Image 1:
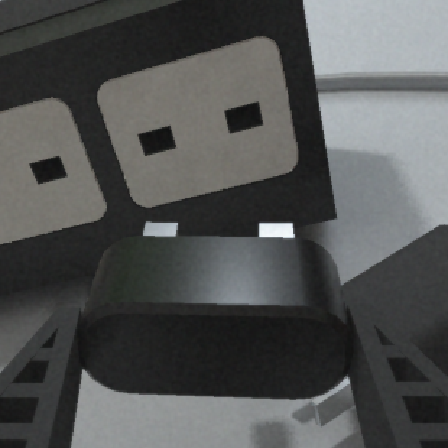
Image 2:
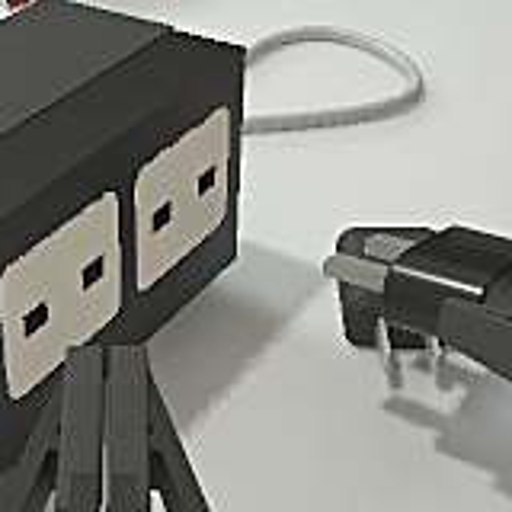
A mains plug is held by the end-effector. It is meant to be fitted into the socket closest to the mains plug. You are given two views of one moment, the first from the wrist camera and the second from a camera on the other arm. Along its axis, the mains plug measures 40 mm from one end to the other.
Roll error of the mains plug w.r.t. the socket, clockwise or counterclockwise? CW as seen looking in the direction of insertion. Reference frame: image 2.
clockwise
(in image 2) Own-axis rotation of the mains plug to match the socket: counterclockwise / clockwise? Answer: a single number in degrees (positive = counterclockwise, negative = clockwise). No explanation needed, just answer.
14
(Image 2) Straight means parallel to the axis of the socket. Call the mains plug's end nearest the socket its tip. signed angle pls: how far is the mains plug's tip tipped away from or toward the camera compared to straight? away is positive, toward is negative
+4°
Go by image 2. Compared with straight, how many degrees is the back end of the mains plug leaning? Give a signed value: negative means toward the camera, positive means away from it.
-4°
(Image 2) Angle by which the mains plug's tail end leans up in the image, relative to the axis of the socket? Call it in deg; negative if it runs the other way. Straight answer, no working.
2
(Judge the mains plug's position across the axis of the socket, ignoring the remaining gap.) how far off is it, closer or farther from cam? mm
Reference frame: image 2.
farther, 3.2 mm
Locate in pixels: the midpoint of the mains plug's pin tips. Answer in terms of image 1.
(218, 230)
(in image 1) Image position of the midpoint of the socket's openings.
(200, 129)
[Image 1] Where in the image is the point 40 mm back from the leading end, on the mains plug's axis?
(211, 356)
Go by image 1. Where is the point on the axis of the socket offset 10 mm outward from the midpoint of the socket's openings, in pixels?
(200, 146)
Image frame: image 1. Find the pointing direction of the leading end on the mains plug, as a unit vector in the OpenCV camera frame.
[0.11, -0.57, 0.81]
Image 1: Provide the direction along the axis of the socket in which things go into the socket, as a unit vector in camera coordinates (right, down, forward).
[0.05, -0.62, 0.78]
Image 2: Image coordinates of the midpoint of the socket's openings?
(184, 198)
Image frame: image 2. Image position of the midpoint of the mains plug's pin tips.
(350, 252)
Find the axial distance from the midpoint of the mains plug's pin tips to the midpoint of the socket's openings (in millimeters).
45.5 mm
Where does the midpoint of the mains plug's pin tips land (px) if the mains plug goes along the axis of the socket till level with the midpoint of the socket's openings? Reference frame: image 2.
(189, 201)
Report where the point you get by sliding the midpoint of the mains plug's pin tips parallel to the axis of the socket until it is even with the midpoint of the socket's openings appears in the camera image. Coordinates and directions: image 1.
(211, 134)
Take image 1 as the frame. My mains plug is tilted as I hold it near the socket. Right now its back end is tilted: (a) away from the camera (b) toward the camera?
b
